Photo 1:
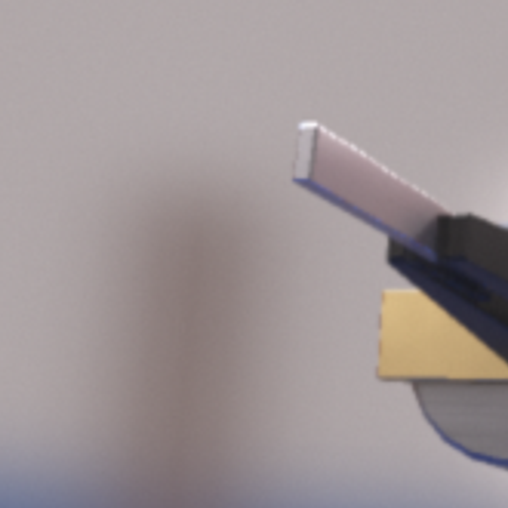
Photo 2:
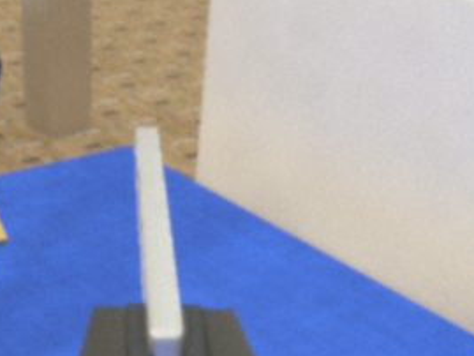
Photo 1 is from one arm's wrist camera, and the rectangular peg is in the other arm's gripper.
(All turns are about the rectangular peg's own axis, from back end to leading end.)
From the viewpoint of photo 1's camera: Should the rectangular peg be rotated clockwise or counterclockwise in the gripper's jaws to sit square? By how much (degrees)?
Counterclockwise, 3°

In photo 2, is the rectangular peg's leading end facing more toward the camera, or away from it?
Away

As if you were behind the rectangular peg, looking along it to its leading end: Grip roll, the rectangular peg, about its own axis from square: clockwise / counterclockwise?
Counterclockwise
